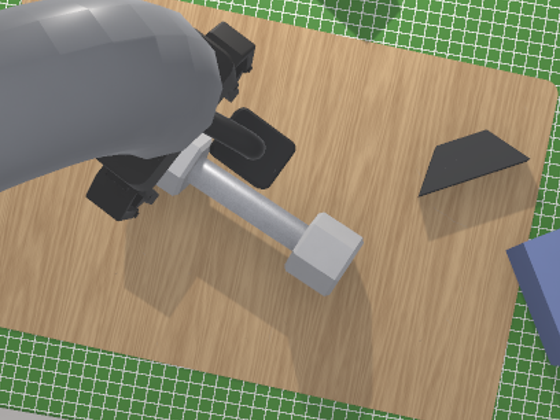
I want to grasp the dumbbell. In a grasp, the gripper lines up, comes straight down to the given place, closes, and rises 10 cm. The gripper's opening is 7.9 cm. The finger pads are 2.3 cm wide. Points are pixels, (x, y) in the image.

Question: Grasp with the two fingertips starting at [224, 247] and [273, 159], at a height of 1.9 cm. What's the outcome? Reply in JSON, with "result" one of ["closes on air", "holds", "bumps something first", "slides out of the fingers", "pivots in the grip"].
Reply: {"result": "holds"}
